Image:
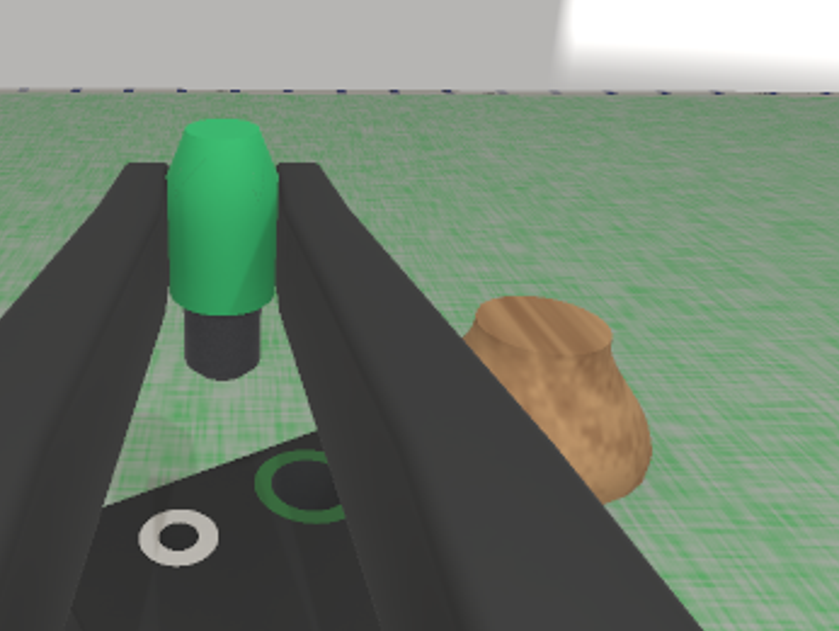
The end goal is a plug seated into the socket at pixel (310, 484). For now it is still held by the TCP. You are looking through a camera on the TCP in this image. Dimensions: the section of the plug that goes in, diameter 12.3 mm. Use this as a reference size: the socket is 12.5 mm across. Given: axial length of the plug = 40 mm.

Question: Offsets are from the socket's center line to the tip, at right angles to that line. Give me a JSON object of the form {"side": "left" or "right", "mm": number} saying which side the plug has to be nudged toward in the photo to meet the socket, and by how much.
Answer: {"side": "right", "mm": 14.6}

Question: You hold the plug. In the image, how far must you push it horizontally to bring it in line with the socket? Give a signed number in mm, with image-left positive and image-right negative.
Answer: -14.6 mm

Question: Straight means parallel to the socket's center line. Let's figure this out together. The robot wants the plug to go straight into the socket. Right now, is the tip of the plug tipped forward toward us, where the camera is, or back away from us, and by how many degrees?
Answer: Back away from us, 3 degrees.

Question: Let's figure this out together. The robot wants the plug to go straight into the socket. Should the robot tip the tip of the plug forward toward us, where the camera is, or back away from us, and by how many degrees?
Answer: Forward toward us, 3 degrees.

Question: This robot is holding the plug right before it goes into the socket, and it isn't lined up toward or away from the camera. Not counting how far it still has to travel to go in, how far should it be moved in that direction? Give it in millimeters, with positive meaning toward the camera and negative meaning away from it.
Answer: +8.4 mm

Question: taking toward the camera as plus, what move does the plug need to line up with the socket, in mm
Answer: +8.4 mm

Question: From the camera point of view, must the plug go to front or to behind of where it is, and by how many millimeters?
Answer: To front, 8.4 mm
